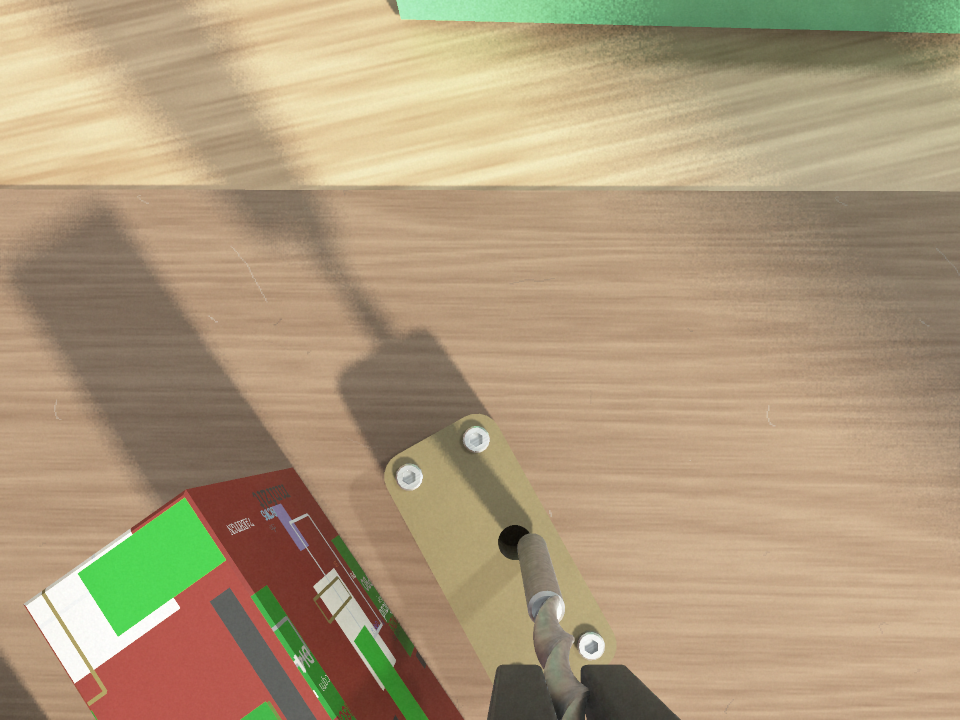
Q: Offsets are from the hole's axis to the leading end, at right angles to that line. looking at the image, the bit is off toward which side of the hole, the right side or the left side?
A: the right side
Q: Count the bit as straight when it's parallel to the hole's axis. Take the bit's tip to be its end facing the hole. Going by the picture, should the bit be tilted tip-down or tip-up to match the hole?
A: tip-down
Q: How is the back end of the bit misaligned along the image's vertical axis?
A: Tilted down
